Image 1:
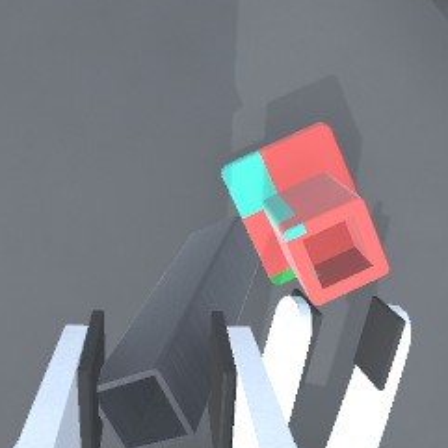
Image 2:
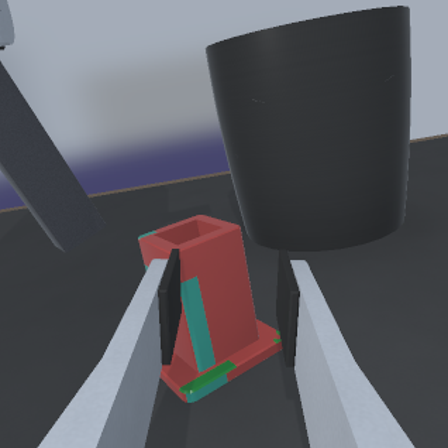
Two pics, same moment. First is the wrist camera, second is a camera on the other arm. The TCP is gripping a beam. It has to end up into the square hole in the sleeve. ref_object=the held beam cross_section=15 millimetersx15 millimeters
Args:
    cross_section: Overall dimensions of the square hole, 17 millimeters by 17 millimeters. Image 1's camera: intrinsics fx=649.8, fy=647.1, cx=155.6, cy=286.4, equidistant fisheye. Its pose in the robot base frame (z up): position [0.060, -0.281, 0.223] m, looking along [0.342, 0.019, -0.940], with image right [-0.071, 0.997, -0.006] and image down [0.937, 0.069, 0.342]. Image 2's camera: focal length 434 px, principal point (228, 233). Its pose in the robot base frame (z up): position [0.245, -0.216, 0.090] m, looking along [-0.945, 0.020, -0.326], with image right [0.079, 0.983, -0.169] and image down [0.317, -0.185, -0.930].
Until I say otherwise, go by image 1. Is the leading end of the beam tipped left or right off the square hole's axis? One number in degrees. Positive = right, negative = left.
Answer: 15.7
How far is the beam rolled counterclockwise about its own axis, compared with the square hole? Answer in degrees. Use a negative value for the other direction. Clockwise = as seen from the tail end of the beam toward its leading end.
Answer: 1.0
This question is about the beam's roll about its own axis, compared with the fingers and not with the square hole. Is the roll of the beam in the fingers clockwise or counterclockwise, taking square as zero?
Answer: counterclockwise
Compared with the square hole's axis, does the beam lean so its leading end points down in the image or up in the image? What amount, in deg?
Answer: up, 5.1°
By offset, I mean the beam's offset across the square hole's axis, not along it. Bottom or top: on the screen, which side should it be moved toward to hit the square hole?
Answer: bottom
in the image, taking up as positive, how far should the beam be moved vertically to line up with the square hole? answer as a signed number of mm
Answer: -2.9 mm
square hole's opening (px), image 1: (338, 253)
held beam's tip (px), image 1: (225, 247)
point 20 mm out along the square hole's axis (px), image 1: (357, 275)
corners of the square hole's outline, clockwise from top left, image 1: (301, 240), (354, 215), (373, 266), (322, 289)
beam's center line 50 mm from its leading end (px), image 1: (181, 333)
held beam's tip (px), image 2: (80, 235)
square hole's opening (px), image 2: (187, 231)
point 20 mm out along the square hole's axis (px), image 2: (174, 171)
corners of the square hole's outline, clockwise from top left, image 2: (153, 234), (196, 219), (223, 227), (177, 245)
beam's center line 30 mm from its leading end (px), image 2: (23, 152)
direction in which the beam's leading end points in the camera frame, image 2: [0.41, 0.81, 0.42]
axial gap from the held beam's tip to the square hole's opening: 5.1 mm
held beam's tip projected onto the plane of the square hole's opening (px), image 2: (84, 250)
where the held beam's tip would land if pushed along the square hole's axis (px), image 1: (223, 242)
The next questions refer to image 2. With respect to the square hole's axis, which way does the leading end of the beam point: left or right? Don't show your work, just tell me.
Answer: right
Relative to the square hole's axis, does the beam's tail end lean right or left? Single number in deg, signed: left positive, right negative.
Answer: 16.2
